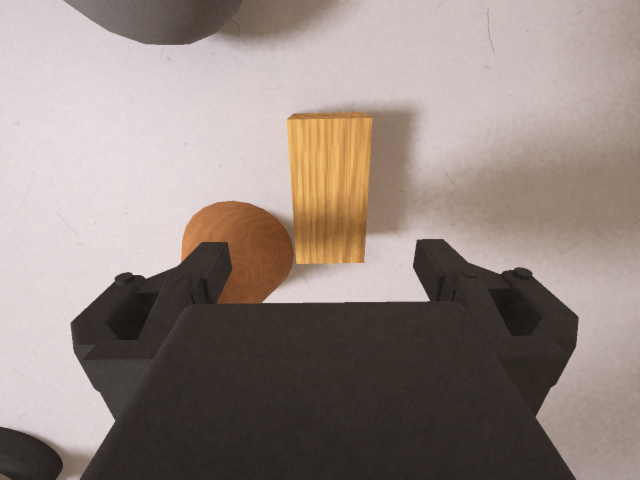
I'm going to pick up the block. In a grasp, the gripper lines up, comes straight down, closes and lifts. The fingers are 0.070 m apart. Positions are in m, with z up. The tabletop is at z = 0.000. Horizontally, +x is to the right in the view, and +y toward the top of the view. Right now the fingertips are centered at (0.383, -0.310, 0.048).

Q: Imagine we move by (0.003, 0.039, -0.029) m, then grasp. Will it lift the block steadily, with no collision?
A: Yes.

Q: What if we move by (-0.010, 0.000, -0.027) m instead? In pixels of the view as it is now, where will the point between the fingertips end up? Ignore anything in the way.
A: (300, 225)

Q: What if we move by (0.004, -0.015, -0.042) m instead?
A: (329, 239)
